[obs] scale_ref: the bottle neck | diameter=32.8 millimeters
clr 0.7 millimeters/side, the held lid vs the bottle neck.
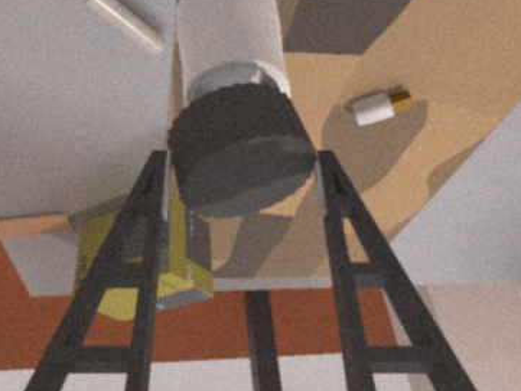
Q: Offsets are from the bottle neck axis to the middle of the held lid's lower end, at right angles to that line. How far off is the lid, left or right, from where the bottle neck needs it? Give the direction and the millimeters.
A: 2.6 mm left

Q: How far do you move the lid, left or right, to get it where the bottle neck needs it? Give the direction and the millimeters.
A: 2.6 mm right

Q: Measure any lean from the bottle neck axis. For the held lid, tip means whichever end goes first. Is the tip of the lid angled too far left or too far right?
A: Too far left

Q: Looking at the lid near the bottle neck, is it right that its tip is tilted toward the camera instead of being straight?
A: Yes

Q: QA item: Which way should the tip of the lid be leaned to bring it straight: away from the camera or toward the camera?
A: The tip should be leaned 1.7° away from the camera.

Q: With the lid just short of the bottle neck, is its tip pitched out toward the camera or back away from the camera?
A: Out toward the camera
